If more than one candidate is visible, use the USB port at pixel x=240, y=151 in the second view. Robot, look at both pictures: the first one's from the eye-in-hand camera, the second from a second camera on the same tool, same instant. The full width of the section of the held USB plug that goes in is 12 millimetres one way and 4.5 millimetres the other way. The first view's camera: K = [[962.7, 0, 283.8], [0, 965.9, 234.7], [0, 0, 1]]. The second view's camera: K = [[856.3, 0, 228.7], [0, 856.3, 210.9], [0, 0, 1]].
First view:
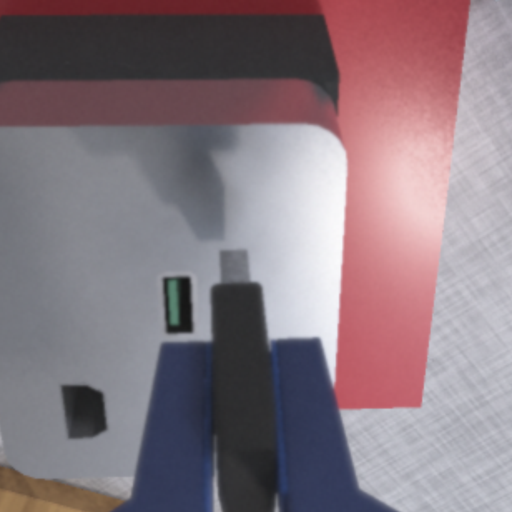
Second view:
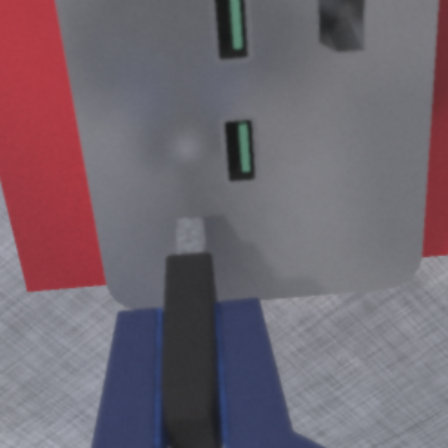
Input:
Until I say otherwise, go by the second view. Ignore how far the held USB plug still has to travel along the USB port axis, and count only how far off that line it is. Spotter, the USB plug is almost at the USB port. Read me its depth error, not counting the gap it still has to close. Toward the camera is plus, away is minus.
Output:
-12 mm
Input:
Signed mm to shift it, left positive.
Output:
-10 mm
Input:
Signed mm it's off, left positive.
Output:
10 mm
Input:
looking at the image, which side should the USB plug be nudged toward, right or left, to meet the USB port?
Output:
right
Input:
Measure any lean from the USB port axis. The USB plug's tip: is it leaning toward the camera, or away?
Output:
toward
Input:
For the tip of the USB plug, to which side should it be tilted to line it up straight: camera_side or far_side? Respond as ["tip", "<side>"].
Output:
["tip", "far_side"]
